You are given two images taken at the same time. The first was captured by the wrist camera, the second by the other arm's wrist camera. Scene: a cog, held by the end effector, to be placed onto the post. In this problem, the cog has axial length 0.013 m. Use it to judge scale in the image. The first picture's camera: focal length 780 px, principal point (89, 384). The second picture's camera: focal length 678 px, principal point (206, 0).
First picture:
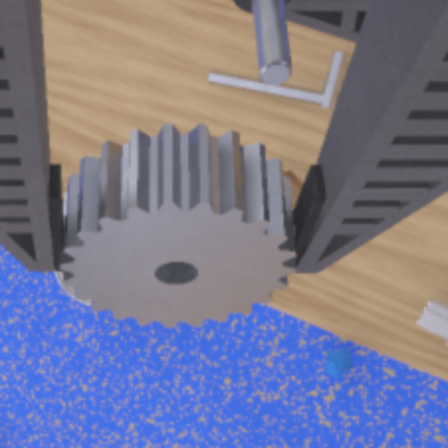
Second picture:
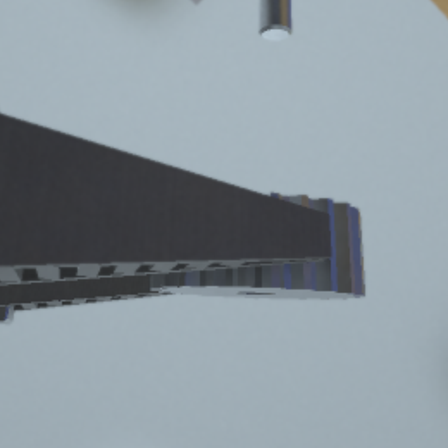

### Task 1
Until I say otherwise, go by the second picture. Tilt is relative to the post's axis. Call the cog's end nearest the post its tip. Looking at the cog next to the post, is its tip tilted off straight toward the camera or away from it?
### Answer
Its tip is tilted off toward the camera.
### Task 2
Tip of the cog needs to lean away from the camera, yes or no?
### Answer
Yes
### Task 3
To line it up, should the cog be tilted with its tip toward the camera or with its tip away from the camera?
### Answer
Tilt it 2° with its tip away from the camera.
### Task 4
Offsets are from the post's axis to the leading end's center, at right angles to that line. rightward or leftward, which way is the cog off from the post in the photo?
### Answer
leftward
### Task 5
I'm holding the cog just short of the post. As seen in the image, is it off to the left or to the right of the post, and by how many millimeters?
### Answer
To the left, 3.8 mm
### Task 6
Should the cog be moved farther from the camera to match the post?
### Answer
No
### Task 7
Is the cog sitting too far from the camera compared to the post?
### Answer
Yes
